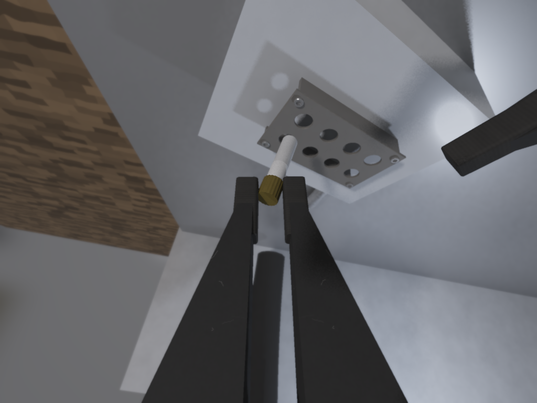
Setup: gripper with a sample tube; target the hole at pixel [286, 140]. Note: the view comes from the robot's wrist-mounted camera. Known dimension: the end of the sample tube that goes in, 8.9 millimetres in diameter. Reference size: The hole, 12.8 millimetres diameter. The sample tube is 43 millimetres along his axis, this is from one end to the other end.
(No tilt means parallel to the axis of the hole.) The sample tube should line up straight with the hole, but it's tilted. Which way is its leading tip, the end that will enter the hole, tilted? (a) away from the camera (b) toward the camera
a

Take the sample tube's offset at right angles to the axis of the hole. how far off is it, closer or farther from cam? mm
closer, 32 mm

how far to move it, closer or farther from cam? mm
farther, 32 mm

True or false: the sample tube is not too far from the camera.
True

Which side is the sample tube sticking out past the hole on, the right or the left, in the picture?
right

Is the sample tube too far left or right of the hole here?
right

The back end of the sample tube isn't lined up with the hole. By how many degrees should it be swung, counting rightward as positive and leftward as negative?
+10°
